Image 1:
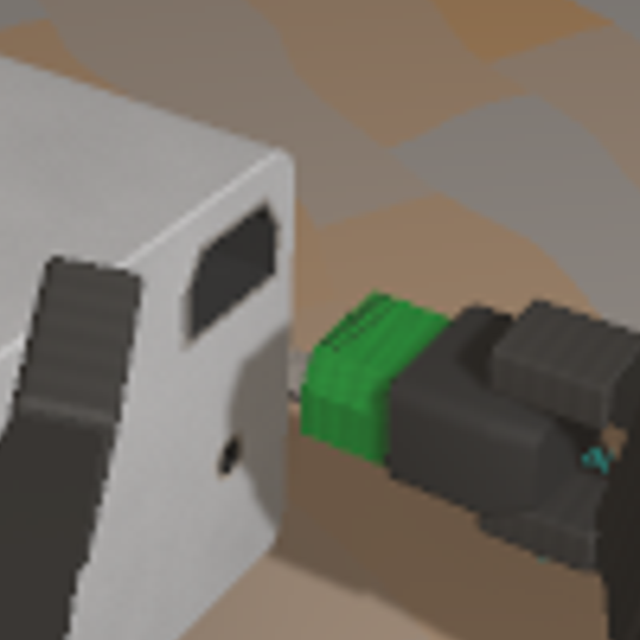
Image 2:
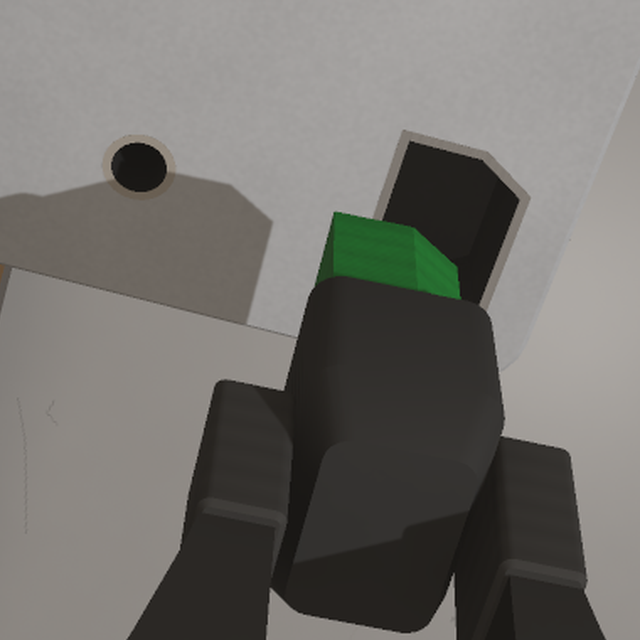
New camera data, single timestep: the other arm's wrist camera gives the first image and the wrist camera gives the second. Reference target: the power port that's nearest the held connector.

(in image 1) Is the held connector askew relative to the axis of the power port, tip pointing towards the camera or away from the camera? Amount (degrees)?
1 deg away
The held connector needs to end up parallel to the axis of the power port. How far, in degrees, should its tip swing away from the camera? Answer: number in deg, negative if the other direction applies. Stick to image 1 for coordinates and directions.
-1
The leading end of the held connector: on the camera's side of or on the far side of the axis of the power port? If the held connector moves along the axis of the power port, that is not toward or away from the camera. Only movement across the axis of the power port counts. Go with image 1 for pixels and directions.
Far side
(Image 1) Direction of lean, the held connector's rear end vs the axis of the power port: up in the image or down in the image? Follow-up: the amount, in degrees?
0 deg
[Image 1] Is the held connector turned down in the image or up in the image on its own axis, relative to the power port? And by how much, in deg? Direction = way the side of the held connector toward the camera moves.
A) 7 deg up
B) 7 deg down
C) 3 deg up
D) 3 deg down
D
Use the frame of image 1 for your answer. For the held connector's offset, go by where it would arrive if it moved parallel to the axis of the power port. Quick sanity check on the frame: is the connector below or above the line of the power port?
Below
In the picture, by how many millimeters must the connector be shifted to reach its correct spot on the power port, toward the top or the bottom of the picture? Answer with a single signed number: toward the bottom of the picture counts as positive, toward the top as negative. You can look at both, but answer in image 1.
-6.0 mm
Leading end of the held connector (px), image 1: (343, 354)
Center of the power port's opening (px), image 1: (233, 267)
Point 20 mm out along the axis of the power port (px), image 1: (355, 312)
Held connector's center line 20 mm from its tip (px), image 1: (470, 403)
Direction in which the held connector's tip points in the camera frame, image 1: [-0.83, -0.28, 0.49]
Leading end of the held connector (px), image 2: (372, 318)
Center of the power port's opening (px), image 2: (438, 244)
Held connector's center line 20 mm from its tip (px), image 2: (376, 436)
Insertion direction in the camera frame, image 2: [0.05, -0.51, 0.86]
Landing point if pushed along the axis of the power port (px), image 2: (373, 225)
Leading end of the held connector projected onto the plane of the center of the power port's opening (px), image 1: (231, 311)
